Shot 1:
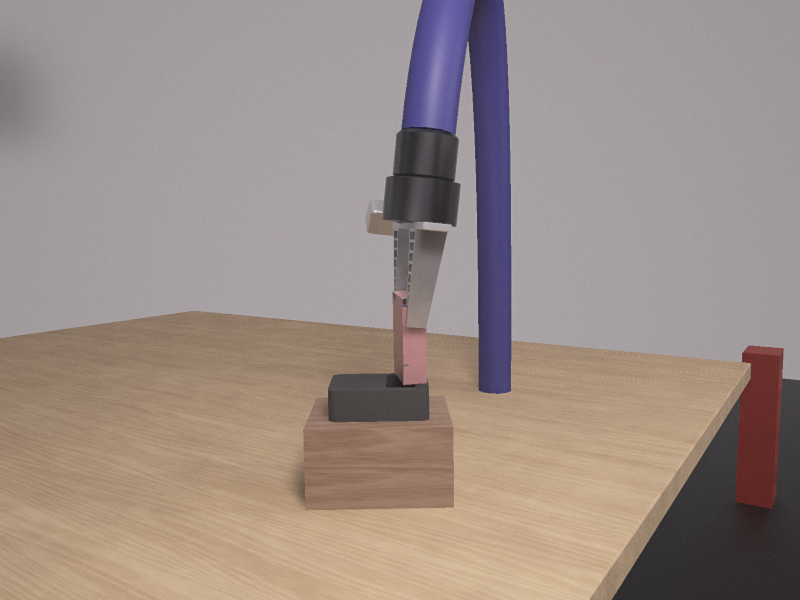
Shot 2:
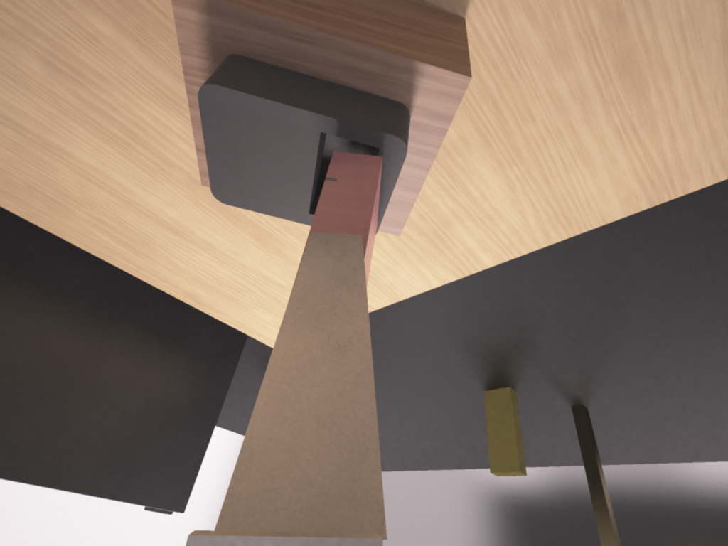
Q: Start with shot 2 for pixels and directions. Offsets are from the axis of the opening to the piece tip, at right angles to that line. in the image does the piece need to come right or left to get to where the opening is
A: left

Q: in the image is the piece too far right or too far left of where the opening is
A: too far right

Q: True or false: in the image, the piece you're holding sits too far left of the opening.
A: False

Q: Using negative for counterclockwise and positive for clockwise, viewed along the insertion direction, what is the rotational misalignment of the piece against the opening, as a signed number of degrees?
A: -11°

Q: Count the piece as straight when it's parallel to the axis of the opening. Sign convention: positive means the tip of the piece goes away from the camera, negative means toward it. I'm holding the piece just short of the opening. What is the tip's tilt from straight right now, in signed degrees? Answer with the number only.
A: -3
